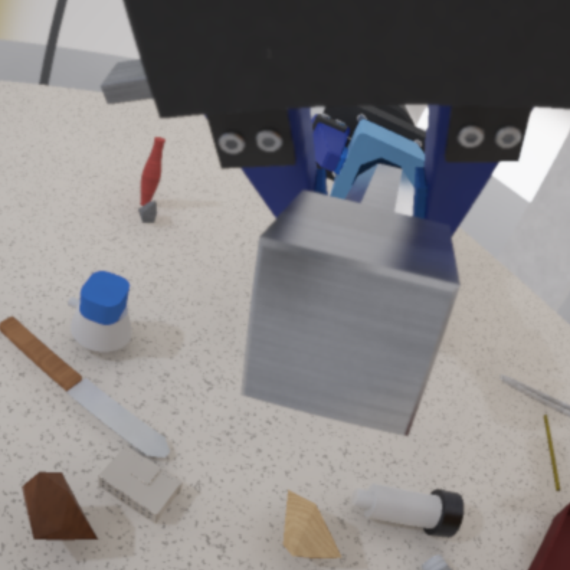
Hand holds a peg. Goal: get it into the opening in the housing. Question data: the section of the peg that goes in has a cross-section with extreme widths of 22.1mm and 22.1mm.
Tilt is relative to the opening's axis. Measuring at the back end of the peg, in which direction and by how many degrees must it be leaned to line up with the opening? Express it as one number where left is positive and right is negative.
-6°

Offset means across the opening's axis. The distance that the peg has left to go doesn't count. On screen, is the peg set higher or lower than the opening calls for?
higher

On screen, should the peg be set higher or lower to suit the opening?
lower
